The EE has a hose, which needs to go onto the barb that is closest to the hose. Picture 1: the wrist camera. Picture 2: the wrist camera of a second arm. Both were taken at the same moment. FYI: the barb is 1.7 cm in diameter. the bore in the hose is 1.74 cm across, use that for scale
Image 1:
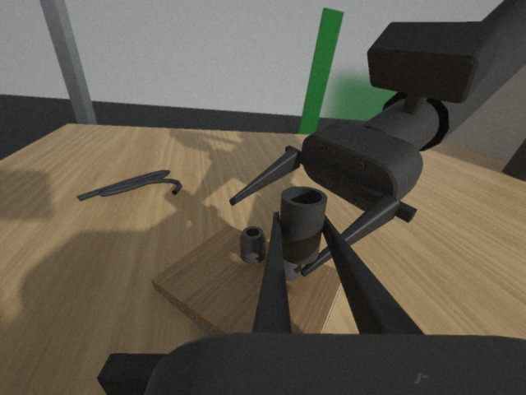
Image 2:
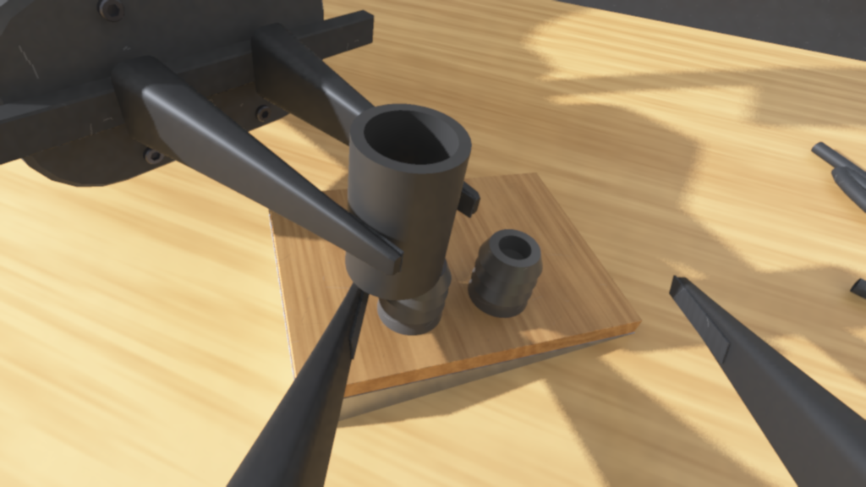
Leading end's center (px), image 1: (298, 250)
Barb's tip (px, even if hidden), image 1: (288, 246)
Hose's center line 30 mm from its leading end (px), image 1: (303, 203)
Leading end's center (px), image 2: (394, 262)
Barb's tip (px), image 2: (418, 261)
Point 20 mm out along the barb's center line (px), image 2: (431, 195)
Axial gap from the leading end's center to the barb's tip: 0.1 mm
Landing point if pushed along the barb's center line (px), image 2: (394, 263)
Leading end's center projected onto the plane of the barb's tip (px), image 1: (298, 250)
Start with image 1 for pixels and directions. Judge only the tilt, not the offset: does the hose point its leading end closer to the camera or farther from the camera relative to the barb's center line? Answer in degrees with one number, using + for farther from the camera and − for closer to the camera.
0.0
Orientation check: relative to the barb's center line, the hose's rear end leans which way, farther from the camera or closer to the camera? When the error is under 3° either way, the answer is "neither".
neither
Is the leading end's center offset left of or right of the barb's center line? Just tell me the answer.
Right
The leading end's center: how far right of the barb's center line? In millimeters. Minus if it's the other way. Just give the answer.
5.3
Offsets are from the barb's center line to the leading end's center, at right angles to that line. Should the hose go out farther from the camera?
Yes
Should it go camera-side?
No.
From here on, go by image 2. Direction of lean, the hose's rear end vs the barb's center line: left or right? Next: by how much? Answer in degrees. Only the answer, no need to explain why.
0.0°
